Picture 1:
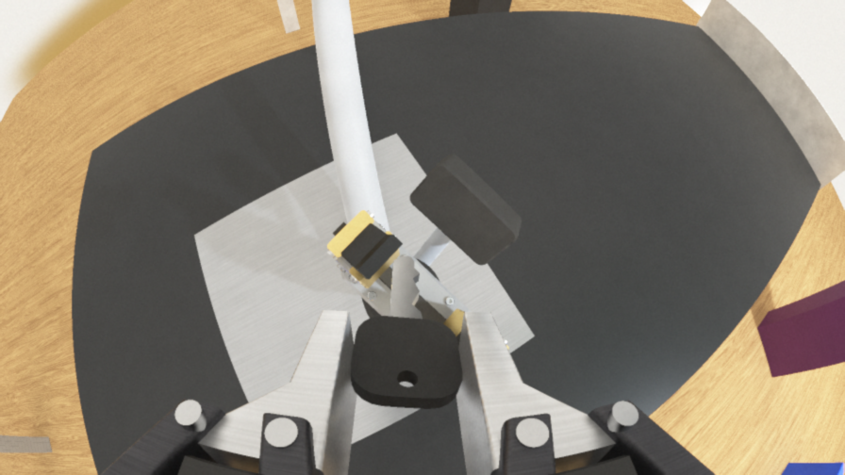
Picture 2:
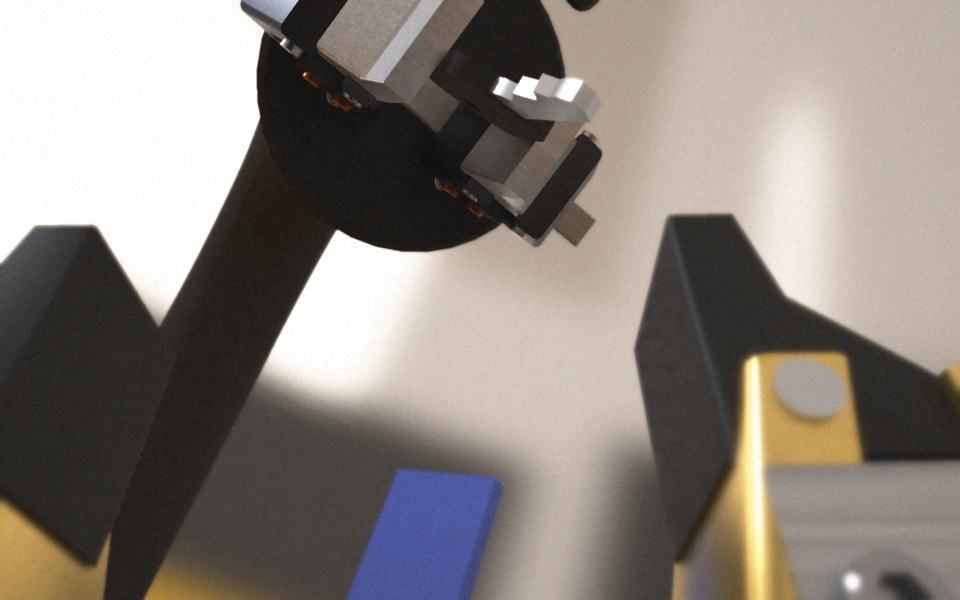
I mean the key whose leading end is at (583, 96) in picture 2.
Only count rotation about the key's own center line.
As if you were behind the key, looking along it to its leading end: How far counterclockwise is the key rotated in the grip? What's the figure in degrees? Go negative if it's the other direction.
-6
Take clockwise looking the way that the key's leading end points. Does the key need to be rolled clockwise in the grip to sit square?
no
